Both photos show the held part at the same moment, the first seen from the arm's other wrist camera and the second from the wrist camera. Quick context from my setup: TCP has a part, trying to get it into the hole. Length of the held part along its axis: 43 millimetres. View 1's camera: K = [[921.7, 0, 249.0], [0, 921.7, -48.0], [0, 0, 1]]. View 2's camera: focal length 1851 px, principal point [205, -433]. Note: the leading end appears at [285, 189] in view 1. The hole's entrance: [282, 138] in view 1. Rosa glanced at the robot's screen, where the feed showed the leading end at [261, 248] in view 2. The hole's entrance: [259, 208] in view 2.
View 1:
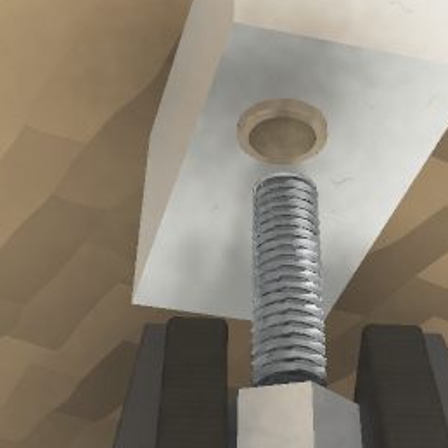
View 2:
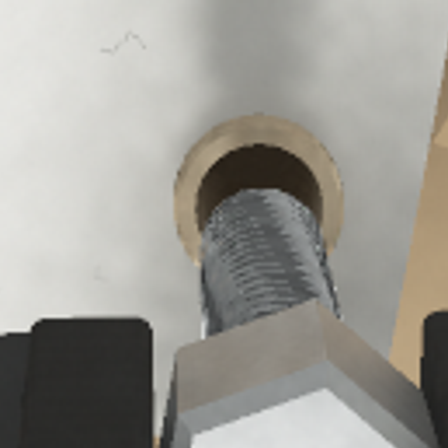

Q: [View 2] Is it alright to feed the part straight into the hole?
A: Yes. It's lined up and straight, so slide it straight in.
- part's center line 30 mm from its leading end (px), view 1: [289, 387]
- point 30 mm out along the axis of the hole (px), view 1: [287, 316]
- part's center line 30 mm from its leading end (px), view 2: [284, 420]
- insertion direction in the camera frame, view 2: [-0.01, 0.00, 1.00]
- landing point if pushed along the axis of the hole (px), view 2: [256, 207]
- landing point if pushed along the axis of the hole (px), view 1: [283, 139]
